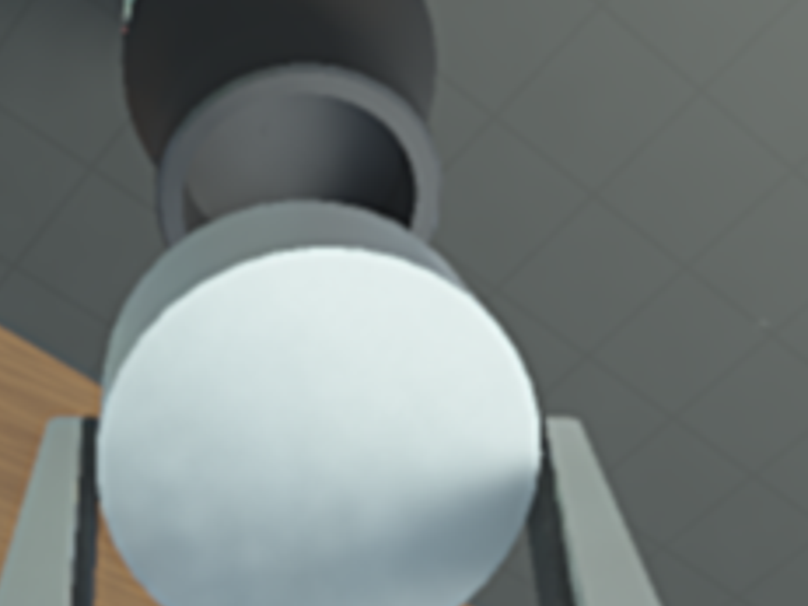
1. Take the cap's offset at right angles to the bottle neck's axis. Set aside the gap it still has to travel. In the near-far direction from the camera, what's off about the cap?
It's too far from the camera.
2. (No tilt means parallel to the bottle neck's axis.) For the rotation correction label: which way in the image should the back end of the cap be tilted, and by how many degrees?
Left, 4°
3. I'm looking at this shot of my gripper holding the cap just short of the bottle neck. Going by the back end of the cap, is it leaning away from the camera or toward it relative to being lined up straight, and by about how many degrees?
Toward the camera, 15°
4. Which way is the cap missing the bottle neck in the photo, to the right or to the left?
It's missing it to the left.
